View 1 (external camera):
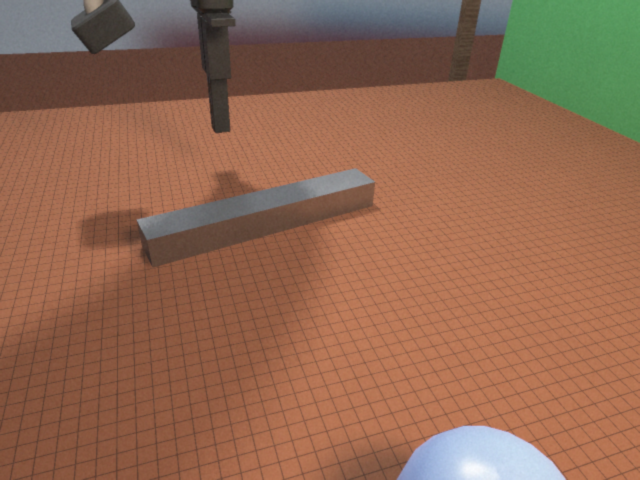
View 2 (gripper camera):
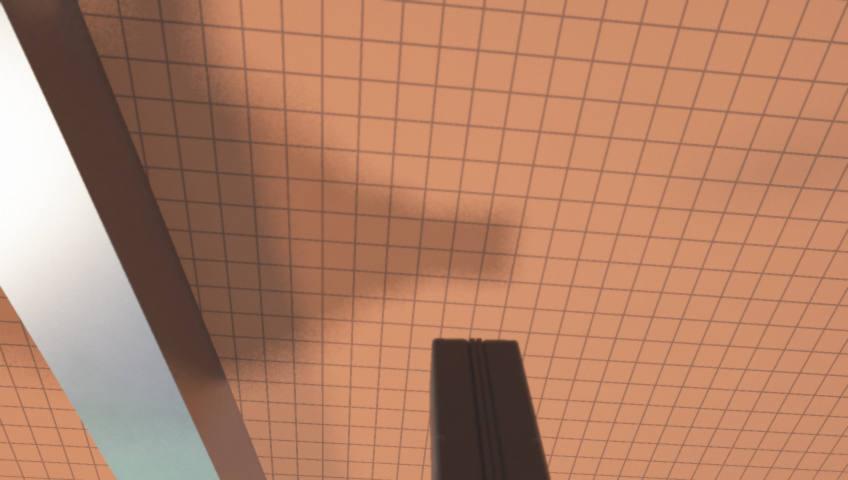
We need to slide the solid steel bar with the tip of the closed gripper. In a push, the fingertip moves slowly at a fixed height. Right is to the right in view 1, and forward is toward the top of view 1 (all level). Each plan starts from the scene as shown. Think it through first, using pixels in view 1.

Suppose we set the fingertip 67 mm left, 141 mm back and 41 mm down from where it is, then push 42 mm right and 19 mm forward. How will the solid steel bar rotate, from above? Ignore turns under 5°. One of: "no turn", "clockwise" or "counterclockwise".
Center of mass: (265, 212)
Path: (110, 240) to (169, 229)
The line of the push goes through the center of mass.
That leaves almost no lever to turn it.
Answer: no turn

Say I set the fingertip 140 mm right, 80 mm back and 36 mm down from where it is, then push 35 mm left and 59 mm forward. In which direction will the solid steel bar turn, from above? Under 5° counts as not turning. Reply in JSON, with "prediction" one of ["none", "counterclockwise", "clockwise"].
Center of mass: (265, 212)
Path: (365, 204) to (326, 174)
Looking along the push, its line passes 81 mm right of the center of mass.
Pushing on the right turns it counterclockwise.
Answer: {"prediction": "counterclockwise"}

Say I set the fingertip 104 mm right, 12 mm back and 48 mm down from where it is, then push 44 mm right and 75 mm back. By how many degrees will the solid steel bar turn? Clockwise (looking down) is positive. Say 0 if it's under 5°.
Center of mass: (265, 212)
Path: (324, 181) to (374, 221)
Looking along the push, its line passes 84 mm left of the center of mass.
Pushing on the left turns it clockwise.
Answer: 32
